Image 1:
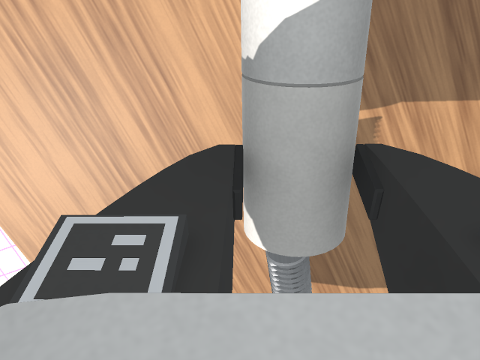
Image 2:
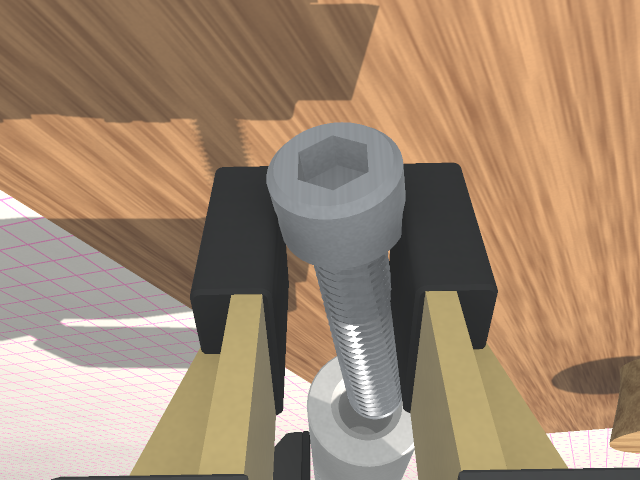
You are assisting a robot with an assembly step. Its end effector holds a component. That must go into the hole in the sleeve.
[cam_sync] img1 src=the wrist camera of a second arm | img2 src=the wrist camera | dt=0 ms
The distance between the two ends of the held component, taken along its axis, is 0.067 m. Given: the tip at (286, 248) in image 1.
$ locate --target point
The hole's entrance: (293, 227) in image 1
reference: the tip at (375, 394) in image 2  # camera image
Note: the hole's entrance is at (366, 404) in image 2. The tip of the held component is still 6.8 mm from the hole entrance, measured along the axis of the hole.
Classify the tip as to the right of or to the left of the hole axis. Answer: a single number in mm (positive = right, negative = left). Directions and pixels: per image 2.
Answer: 1.6

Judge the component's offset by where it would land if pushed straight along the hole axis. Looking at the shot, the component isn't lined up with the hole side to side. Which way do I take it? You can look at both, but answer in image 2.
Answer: Left

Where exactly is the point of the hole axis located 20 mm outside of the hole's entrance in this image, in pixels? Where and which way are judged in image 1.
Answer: (290, 286)

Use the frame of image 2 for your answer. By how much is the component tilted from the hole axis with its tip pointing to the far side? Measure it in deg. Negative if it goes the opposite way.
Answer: -7

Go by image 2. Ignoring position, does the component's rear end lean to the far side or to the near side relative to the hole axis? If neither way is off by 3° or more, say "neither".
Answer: Far side

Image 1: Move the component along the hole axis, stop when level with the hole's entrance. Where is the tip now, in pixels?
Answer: (287, 227)

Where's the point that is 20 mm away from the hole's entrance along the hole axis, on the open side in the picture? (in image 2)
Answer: (371, 372)

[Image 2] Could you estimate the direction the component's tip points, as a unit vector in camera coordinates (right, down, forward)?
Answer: [0.15, 0.64, 0.75]

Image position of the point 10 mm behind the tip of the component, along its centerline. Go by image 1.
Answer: (289, 273)

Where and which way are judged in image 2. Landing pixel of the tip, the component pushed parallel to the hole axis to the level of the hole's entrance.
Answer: (374, 404)

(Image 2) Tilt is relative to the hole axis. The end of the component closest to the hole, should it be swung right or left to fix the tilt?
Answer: It should be swung left.

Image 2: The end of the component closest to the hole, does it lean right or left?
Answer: It leans right.

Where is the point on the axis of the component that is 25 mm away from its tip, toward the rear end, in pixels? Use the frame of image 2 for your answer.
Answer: (364, 331)
